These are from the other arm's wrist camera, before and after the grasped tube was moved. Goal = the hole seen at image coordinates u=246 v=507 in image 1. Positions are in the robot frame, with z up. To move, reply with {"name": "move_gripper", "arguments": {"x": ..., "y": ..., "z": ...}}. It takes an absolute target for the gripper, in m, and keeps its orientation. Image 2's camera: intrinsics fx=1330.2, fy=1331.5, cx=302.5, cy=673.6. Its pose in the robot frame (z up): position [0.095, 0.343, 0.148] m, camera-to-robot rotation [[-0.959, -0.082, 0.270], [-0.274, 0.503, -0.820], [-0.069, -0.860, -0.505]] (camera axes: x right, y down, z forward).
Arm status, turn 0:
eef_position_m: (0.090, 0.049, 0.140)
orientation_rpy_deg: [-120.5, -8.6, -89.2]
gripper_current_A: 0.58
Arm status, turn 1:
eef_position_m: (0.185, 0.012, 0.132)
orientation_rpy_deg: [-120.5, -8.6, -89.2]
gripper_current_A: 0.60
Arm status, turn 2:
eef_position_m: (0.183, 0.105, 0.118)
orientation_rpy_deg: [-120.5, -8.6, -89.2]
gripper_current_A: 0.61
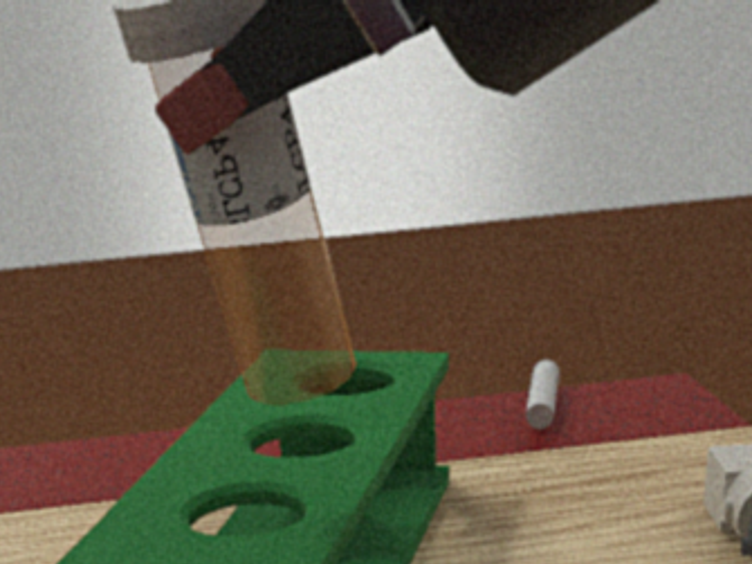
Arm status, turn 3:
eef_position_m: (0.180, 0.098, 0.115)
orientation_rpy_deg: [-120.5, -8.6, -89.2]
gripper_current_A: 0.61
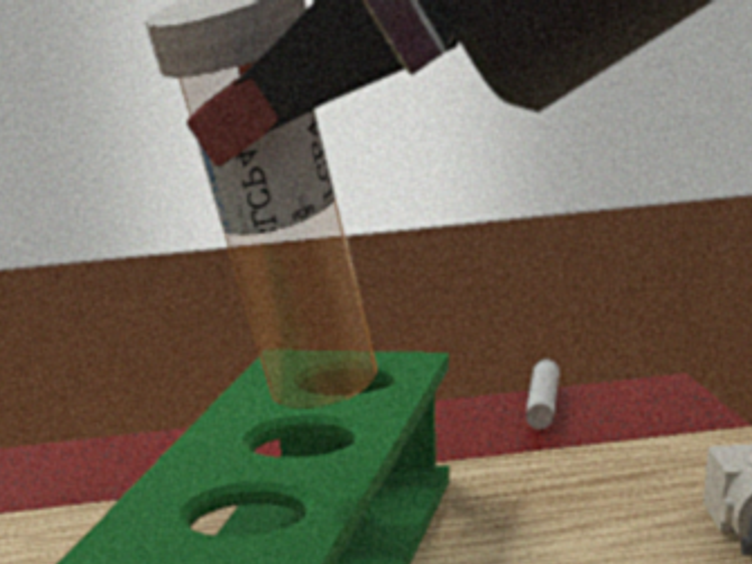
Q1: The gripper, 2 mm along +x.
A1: {"name": "move_gripper", "arguments": {"x": 0.182, "y": 0.098, "z": 0.115}}
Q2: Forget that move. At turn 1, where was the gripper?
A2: (0.185, 0.012, 0.132)
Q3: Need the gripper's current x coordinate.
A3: 0.180
